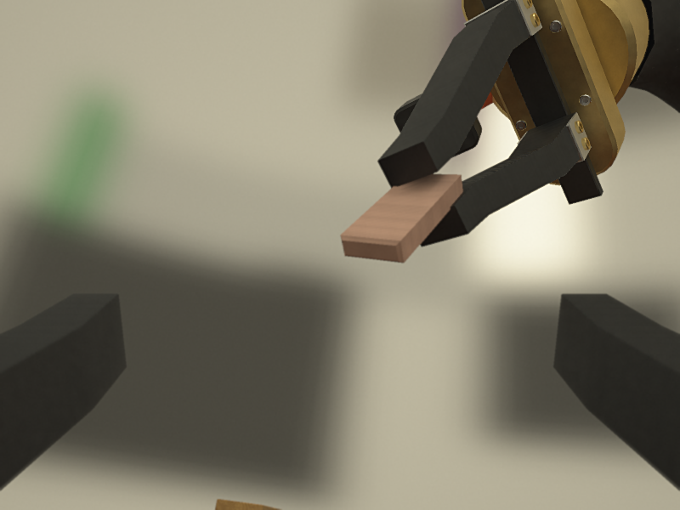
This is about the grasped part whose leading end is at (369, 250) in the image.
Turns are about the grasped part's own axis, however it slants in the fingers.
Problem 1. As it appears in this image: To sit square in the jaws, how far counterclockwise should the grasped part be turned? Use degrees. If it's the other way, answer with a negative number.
21

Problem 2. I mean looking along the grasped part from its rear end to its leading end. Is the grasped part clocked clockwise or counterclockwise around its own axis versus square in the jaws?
counterclockwise

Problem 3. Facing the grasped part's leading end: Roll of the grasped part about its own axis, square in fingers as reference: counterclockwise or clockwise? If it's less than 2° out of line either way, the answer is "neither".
clockwise
